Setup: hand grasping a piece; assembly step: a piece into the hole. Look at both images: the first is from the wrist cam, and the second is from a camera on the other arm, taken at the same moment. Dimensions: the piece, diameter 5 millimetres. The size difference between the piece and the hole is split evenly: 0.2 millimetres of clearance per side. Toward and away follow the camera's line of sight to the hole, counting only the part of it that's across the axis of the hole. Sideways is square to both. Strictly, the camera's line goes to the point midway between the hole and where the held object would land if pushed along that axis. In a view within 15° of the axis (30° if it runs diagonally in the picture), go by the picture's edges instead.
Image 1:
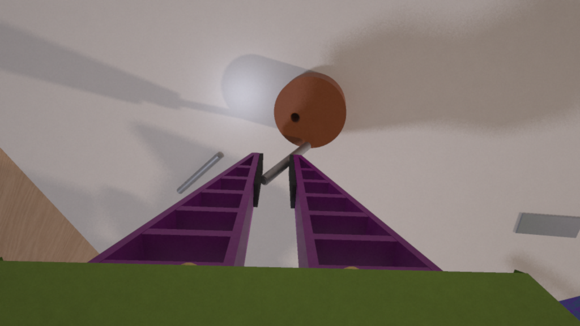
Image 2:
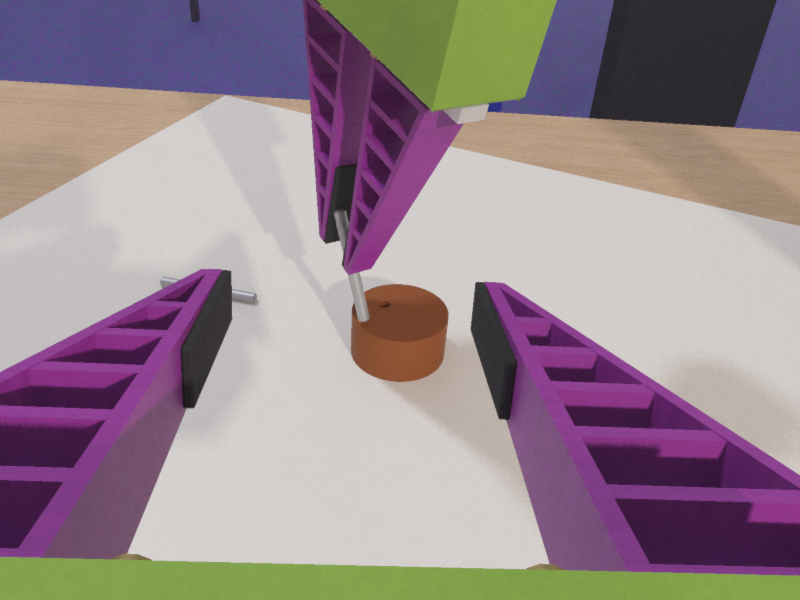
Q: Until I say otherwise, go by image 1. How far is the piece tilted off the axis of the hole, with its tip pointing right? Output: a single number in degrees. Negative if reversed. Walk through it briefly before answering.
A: Tip at x=307, y=145
30 mm back along its center line: x=283, y=165
If it were straight, that would be at x=301, y=164
The difference has a component of 17.2 px left
At about 1.92 px/mm, that's 17.2 / 1.92 = 9.0 mm
Its tail end leans asin(9.0 / 30) = 17° that way, so its tip points right
So: 17
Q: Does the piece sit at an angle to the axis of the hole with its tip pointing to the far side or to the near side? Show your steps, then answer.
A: Tip at x=307, y=145
30 mm back along its center line: x=283, y=165
If it were straight, that would be at x=301, y=164
The difference has a component of 9.1 px to the far side
At about 1.75 px/mm, that's 9.1 / 1.75 = 5.2 mm
Its tail end leans asin(5.2 / 30) = 10° that way, so its tip points to the near side
So: near side
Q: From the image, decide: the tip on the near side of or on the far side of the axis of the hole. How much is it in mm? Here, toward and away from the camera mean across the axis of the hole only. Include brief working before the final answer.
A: Image 1: tip at x=307, y=145, hole at x=294, y=117
Image 2: tip at x=364, y=320, hole at x=384, y=303
Let g be the gap along the axis, d the offset away from image 1's camera, and s the offset to the right in image 1
s ≈ 13.5 mm
In image 1 it looks 10.4 mm out along the axis: 0.28 g + 0.95 d - 0.13 s = 10.4
In image 2 it looks -7.8 mm out along the axis: 0.81 g - 0.16 d - 0.56 s = -7.8
Solving: g = 2.1 mm, d = 12.2 mm
So: far side, 12.2 mm
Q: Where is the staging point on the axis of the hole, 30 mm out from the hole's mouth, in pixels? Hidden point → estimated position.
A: x=286, y=132
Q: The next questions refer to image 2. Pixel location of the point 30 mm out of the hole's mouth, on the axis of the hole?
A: x=387, y=245
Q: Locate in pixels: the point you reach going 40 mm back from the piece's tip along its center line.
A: x=344, y=231
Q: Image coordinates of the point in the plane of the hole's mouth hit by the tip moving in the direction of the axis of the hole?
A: x=364, y=324
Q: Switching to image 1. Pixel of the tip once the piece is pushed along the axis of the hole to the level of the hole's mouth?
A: x=308, y=144
